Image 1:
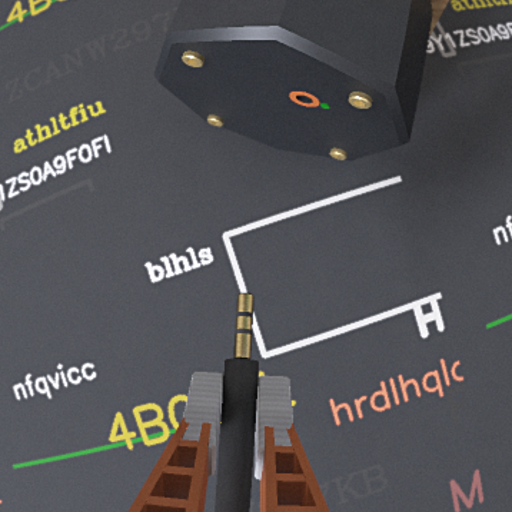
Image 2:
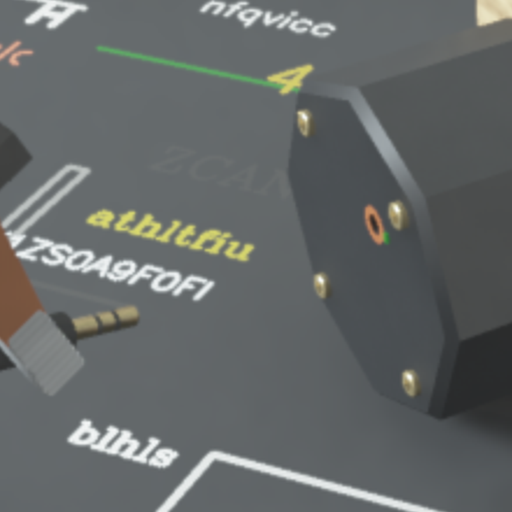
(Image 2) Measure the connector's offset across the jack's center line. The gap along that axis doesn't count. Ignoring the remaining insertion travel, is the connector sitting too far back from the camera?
Yes.
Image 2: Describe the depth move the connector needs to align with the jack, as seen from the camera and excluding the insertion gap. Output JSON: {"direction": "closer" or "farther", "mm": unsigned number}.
{"direction": "closer", "mm": 1.2}
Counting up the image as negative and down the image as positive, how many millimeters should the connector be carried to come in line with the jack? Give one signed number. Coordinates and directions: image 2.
-1.6 mm
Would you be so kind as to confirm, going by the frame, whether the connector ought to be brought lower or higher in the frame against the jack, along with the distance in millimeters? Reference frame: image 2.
Higher, 1.6 mm
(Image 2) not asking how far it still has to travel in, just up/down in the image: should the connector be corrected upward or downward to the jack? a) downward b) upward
b
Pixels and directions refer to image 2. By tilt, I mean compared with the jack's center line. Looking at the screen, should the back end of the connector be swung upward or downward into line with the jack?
downward
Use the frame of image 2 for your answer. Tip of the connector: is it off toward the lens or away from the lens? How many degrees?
Away from the lens, 22°
